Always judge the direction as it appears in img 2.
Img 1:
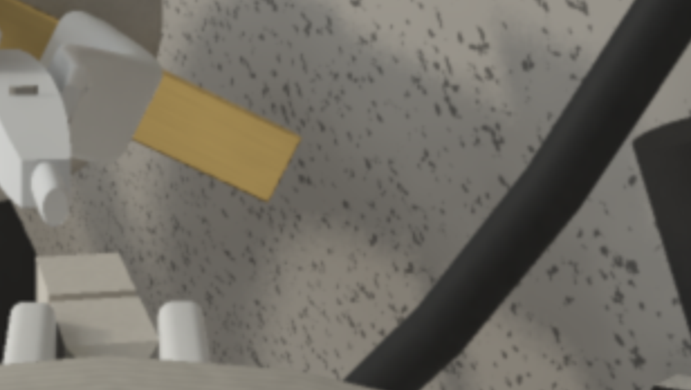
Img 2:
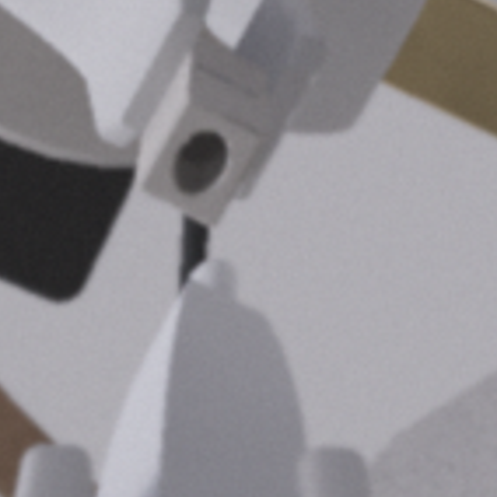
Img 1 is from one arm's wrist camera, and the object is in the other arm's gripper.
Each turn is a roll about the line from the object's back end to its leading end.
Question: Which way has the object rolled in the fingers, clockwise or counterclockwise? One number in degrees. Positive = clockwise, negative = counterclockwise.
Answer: 27
